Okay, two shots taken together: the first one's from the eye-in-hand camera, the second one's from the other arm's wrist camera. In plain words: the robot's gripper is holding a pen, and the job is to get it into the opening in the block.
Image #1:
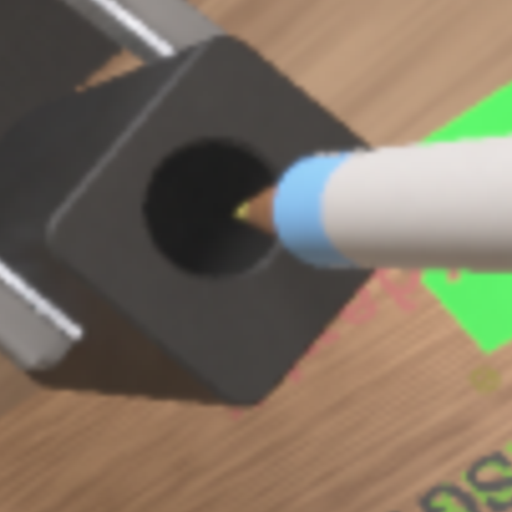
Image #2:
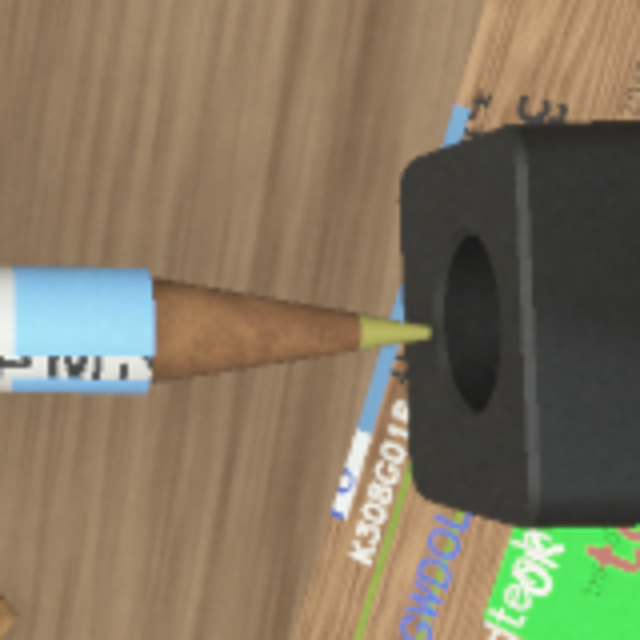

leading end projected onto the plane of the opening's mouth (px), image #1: [233, 214]
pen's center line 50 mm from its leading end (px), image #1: [464, 206]
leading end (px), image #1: [241, 213]
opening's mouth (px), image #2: [465, 323]
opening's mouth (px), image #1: [217, 209]
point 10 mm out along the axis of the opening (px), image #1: [252, 203]
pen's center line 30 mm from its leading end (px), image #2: [64, 329]
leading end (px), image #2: [428, 332]
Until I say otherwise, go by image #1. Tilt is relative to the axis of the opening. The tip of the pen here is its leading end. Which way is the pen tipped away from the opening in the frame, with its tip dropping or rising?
rising
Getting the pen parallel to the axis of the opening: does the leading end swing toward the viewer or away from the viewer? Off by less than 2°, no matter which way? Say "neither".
neither
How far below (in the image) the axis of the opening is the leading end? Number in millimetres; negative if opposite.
1
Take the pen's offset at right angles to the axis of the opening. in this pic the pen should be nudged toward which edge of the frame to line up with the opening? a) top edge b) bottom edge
a
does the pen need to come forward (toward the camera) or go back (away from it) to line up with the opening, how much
forward, 2 mm
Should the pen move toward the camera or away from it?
toward
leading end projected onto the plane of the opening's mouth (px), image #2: [459, 331]
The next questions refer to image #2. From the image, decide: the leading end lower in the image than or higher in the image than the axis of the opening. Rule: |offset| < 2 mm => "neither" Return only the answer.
neither
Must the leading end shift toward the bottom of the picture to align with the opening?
no
